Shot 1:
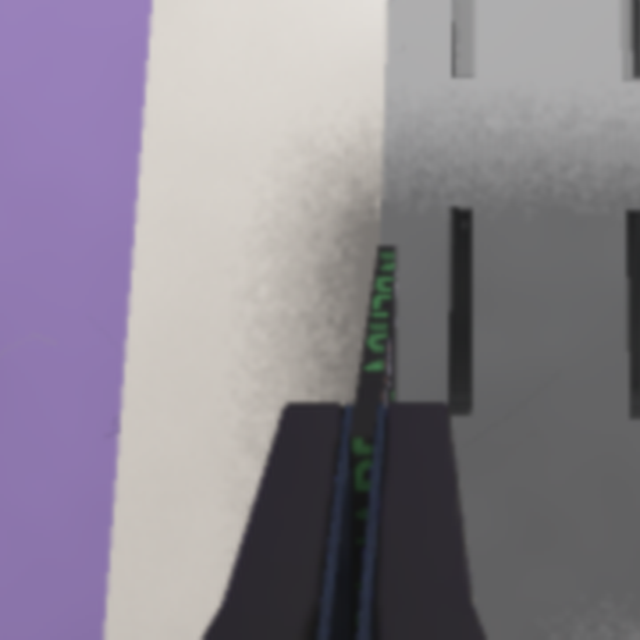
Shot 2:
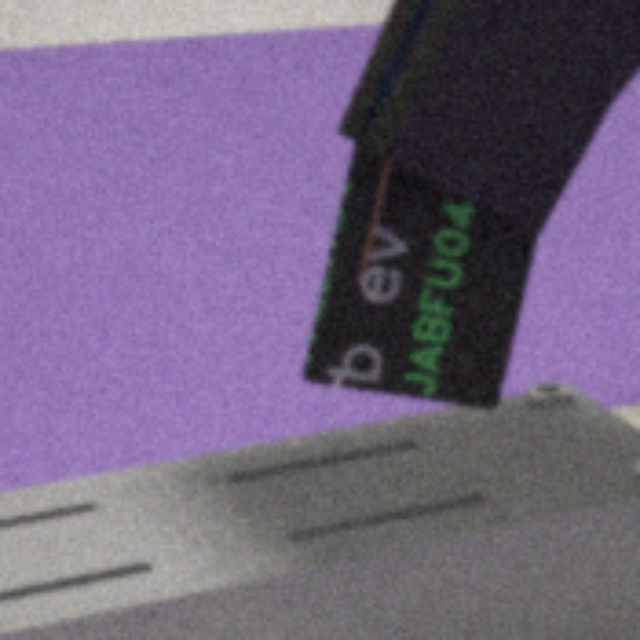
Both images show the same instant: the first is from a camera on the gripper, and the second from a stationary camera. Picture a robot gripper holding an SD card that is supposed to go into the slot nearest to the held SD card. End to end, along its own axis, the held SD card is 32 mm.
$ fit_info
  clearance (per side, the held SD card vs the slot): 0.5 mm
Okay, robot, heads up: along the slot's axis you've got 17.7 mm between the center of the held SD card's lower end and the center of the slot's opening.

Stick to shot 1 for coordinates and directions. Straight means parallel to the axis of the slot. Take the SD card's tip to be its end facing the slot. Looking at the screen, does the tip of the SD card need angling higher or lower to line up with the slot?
Lower
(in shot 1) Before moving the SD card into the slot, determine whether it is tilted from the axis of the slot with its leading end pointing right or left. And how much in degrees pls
left, 1 degree
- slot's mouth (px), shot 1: (460, 309)
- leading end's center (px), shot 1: (387, 344)
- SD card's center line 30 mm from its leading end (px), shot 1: (364, 551)
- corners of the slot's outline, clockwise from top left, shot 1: (450, 206), (473, 207), (471, 416), (447, 416)
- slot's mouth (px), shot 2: (387, 517)
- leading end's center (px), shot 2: (400, 395)
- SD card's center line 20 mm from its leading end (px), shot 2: (439, 227)
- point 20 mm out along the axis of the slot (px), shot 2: (374, 358)
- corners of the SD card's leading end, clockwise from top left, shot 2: (301, 378), (490, 407), (497, 411), (307, 383)
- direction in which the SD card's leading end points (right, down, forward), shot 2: [-0.25, 0.95, 0.17]
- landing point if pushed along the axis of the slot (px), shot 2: (412, 537)
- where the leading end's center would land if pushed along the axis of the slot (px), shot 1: (399, 309)
